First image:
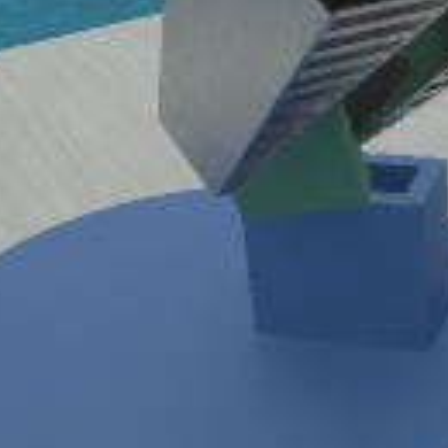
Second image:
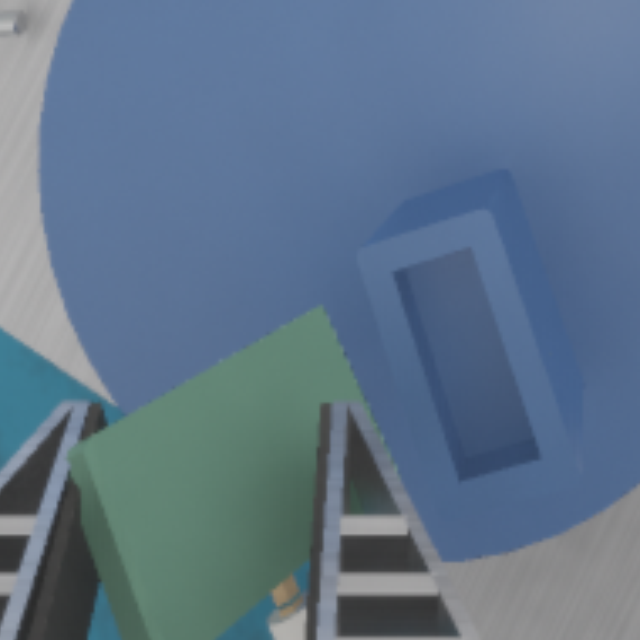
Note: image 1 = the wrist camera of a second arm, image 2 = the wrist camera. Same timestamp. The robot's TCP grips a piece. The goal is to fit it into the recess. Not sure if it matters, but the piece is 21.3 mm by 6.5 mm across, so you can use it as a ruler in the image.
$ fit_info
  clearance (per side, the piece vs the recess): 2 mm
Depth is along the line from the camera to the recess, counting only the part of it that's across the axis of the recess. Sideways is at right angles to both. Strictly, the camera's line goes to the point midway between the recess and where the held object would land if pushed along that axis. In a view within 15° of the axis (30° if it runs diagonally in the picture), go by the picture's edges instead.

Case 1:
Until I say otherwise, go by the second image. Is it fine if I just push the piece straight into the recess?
Not yet. Swing the piece's back end 21 degrees right and 22 degrees to the near side, pivoting on its leading end. Turn it 13 degrees clockwise, as seen from its back end. Move the piece 10.9 mm right and 9.7 mm to the near side. Then guide it straight in.
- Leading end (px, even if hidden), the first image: (308, 198)
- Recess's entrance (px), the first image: (343, 174)
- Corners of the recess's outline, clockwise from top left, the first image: (285, 156), (422, 166), (404, 194), (264, 182)
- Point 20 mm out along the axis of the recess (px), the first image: (334, 67)
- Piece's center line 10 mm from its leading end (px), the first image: (292, 163)
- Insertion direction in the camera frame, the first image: [0.01, 0.90, 0.43]
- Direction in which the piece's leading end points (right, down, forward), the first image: [0.11, 0.58, 0.81]
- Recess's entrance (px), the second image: (465, 362)
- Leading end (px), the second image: (348, 394)
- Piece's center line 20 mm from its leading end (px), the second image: (223, 481)
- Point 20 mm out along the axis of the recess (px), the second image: (440, 433)
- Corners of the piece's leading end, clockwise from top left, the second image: (301, 322), (324, 309), (398, 472), (372, 482)
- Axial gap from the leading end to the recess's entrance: 2.6 mm
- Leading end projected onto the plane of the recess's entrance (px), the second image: (353, 386)
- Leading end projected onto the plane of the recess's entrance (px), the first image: (309, 212)

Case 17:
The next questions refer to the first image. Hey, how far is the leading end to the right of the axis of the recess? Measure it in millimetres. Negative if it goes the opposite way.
-6.3

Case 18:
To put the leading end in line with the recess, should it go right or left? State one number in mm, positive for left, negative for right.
-6.3
